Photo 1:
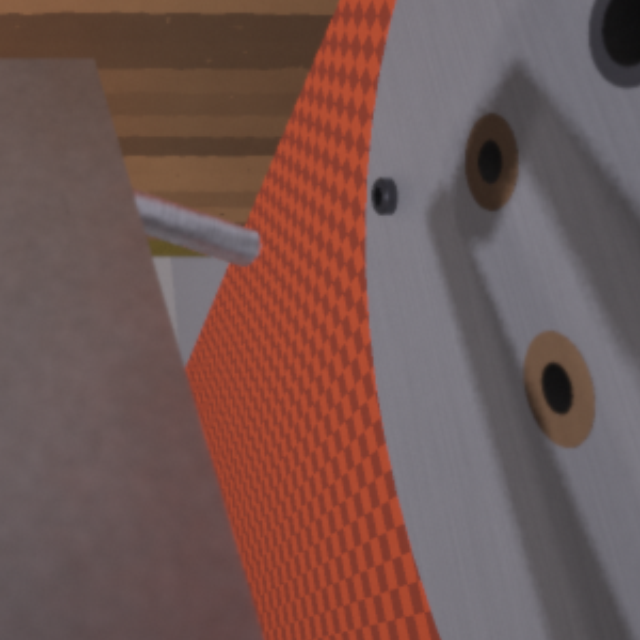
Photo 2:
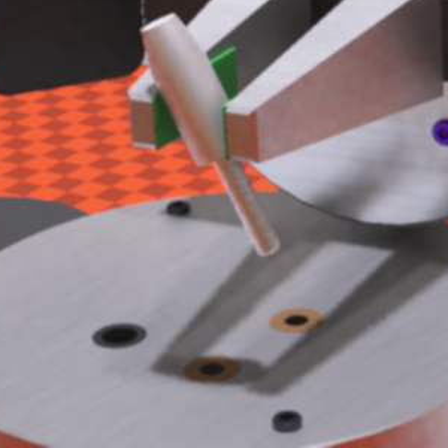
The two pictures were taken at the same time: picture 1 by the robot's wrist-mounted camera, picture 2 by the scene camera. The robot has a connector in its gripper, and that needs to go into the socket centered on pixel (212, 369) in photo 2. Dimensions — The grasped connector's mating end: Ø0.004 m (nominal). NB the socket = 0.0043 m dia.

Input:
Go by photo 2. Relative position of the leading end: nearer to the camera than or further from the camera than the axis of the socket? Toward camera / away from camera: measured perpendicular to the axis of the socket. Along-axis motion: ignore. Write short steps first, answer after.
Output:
Photo 2: leading end at [270, 251], socket at [212, 369]
Photo 1: leading end at [252, 250], socket at [490, 162]
Let g be the gap along the axis, d the offset away from photo 2's camera, and s the offset to the right in photo 2
s ≈ 10.7 mm
In photo 2 it looks 17.7 mm out along the axis: 0.89 g + 0.45 d - 0.01 s = 17.7
In photo 1 it looks 21.7 mm out along the axis: 0.88 g - 0.46 d + 0.15 s = 21.7
Solving: g = 21.4 mm, d = -2.7 mm
Answer: nearer

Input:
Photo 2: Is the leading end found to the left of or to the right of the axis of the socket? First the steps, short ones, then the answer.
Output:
Leading end at [270, 251], socket at [212, 369]
Gap along the axis ≈ 21.4 mm
Pushed straight in, it lands at [277, 372]
Its miss has a component of 65.4 px to the right
Scale that way ≈ 6.12 px/mm
Offset = 65.4 / 6.12 = 10.7 mm
Answer: right

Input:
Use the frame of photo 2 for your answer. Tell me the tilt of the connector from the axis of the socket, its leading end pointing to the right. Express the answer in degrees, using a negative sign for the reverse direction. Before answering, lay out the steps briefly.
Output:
Leading end at [270, 251]
30 mm back along its center line: [189, 85]
If it were straight, that would be at [261, 74]
The difference has a component of 72.4 px to the left
At about 6.34 px/mm, that's 72.4 / 6.34 = 11.4 mm
Its rear end leans asin(11.4 / 30) = 22° that way, so its leading end points to the right
Answer: +22

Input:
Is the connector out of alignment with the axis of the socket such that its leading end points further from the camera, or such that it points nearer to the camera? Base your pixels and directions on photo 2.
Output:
nearer
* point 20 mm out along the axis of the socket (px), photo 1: [283, 161]
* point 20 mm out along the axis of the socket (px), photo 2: [204, 256]
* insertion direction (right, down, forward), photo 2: [0.04, 0.97, 0.25]
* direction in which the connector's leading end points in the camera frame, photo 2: [0.43, 0.90, 0.11]
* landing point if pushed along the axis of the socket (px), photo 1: [458, 251]
